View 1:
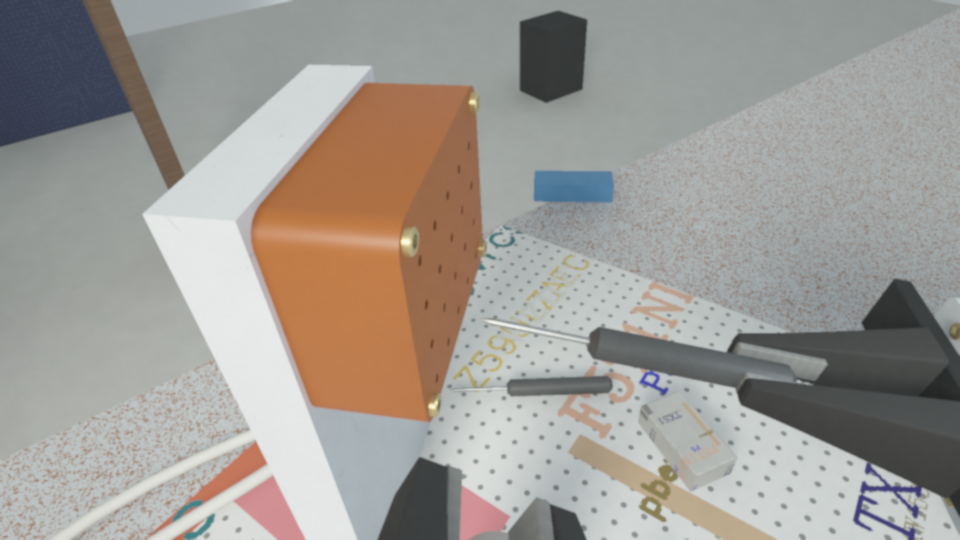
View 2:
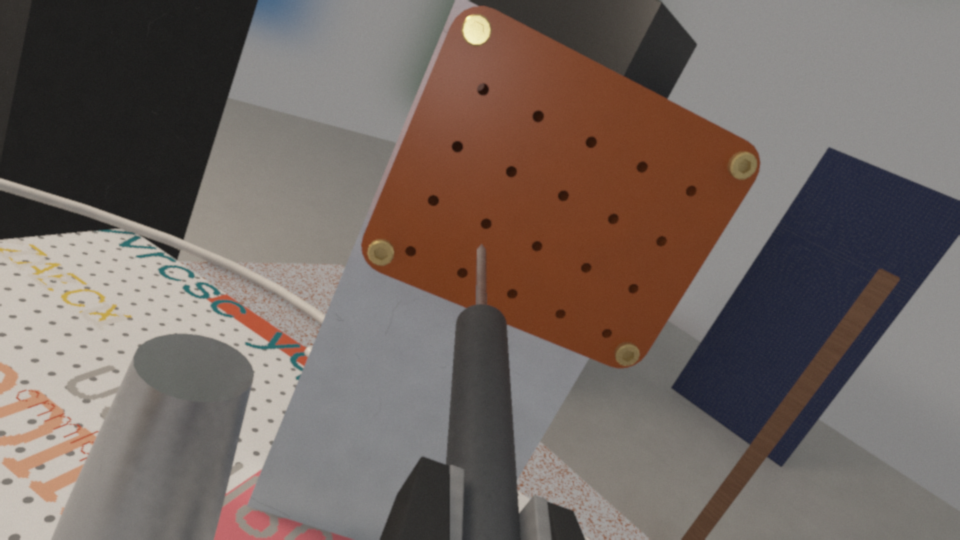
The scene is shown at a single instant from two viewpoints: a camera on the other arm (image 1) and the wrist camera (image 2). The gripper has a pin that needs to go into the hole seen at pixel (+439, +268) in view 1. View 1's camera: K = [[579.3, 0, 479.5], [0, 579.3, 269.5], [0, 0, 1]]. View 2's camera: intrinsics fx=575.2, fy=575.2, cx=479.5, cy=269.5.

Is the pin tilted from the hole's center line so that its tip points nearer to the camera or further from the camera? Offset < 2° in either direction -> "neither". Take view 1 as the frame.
Nearer

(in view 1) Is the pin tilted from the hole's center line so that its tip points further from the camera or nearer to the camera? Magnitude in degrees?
Nearer, 7°

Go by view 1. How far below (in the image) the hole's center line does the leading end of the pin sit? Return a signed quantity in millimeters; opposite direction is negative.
12.5

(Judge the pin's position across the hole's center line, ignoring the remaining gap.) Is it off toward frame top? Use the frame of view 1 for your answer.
No

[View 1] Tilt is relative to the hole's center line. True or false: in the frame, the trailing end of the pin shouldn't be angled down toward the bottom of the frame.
True

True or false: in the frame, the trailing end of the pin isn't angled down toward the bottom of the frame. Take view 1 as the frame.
False

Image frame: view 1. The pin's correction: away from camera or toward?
Toward the camera.
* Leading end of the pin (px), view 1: (481, 319)
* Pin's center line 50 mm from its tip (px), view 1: (660, 355)
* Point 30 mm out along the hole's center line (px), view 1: (554, 278)
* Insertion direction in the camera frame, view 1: [-0.98, -0.08, 0.17]
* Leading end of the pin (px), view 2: (481, 244)
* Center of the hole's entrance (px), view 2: (511, 171)
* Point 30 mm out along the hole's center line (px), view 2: (527, 201)
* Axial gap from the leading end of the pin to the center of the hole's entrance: 10.4 mm
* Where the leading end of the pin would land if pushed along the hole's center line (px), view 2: (479, 231)
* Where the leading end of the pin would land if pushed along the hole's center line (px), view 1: (444, 315)

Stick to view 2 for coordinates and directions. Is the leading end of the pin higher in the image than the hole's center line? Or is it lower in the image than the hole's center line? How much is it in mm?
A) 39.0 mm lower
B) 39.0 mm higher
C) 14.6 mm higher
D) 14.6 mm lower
D

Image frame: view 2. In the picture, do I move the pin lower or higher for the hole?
Move it higher in the picture.
